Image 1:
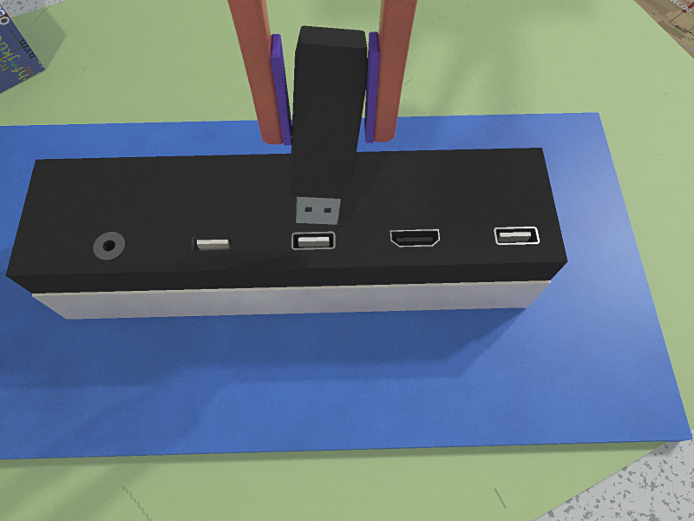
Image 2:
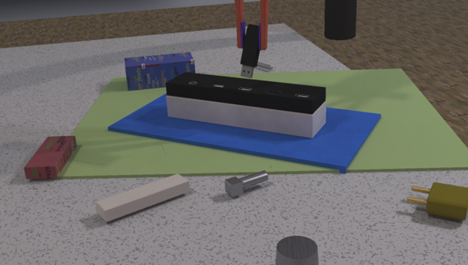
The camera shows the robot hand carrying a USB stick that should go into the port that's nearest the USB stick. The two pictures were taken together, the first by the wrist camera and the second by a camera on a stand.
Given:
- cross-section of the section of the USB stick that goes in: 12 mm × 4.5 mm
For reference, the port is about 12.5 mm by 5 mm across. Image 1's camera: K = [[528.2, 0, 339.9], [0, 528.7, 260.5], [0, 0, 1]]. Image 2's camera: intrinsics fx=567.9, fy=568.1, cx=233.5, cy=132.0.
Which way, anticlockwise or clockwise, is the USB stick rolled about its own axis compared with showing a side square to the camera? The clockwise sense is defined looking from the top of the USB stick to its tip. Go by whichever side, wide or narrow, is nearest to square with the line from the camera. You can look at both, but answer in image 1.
anticlockwise

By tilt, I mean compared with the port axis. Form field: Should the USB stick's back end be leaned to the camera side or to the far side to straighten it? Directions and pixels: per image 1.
The back end should be leaned 16° to the camera side.

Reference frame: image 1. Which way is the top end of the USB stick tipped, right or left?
It's tipped right.

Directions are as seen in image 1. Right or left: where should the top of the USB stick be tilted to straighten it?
left

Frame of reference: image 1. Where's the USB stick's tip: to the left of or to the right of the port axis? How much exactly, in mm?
2 mm right

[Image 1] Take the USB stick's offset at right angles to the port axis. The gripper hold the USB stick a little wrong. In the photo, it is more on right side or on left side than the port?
Right side
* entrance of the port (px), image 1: (313, 240)
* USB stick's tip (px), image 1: (316, 218)
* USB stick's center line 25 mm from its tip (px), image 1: (323, 148)
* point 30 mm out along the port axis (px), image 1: (307, 188)
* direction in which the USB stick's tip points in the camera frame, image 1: [-0.10, 0.66, 0.75]
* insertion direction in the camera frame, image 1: [0.00, 0.42, 0.91]
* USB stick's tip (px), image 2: (246, 77)
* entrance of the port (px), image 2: (245, 88)
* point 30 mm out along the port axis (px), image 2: (244, 61)
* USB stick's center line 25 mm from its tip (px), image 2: (250, 53)
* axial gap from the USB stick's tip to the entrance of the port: 13 mm
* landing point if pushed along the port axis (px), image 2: (246, 89)
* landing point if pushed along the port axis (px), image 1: (318, 239)
